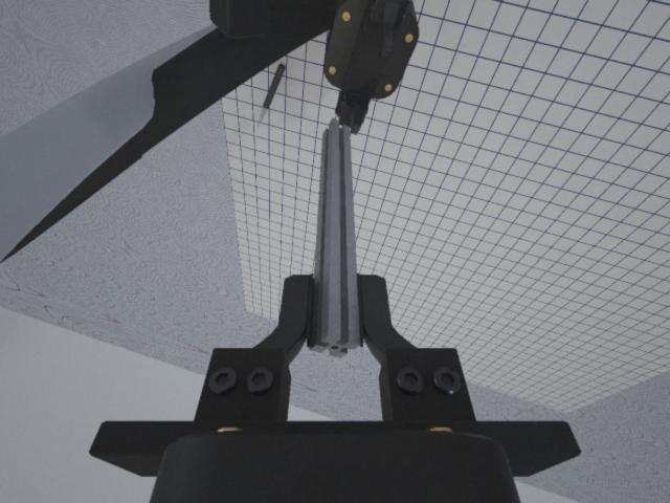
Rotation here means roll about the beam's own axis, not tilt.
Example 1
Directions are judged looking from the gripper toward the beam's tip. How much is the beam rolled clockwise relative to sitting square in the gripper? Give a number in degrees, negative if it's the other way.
32

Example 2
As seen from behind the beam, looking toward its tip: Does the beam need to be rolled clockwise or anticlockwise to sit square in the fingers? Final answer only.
Anticlockwise

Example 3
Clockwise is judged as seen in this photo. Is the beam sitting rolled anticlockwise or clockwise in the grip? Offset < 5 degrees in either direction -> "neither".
Clockwise
